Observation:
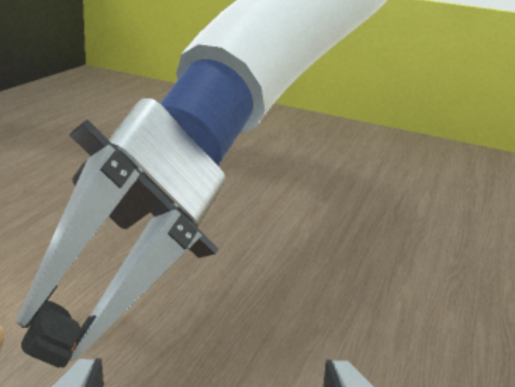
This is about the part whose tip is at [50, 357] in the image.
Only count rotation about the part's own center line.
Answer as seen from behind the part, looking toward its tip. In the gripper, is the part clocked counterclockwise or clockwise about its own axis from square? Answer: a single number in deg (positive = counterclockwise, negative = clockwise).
-13

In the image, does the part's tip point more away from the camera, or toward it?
Toward

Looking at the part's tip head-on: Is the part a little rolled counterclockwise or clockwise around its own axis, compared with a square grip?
Counterclockwise

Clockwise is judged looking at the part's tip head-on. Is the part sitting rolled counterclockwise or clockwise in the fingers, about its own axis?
Counterclockwise

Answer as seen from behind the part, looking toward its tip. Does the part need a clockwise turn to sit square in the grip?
No
